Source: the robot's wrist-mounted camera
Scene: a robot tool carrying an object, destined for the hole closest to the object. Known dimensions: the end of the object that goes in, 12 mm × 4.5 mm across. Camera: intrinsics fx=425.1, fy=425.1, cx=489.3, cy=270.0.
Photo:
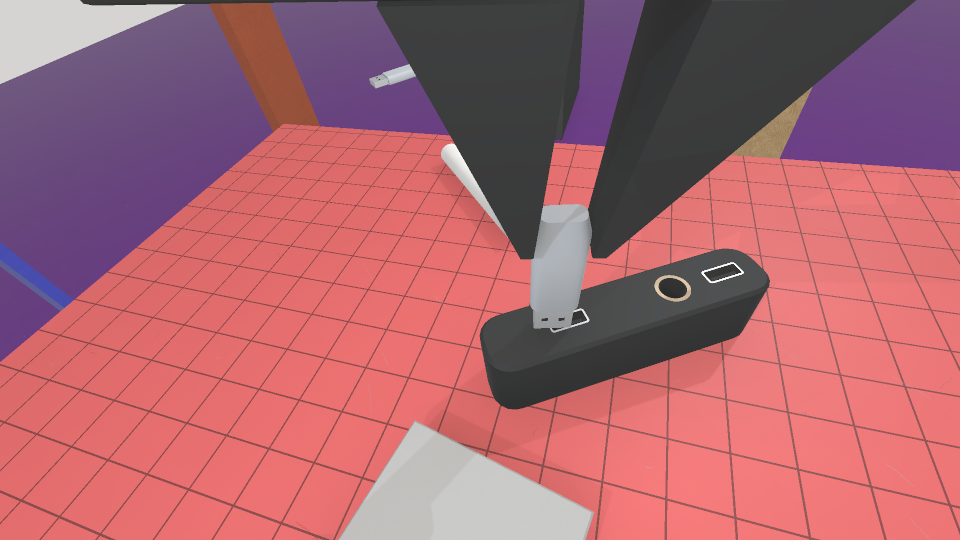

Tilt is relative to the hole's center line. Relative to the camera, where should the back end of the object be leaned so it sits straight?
Away from the camera
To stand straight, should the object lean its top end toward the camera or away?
away
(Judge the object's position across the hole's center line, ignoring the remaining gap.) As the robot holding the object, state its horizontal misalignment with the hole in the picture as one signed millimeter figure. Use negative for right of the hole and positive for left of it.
+5 mm
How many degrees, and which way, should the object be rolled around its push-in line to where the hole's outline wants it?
17° counterclockwise.
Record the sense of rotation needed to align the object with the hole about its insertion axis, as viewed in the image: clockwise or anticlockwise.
anticlockwise
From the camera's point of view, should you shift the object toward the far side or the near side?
The far side
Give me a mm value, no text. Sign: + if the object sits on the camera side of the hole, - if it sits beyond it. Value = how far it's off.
2
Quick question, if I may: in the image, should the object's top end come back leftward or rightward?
It should come back 3° leftward.
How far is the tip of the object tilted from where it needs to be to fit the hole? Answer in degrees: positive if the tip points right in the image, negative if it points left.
-3°
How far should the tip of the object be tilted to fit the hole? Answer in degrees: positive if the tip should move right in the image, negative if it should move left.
+3°
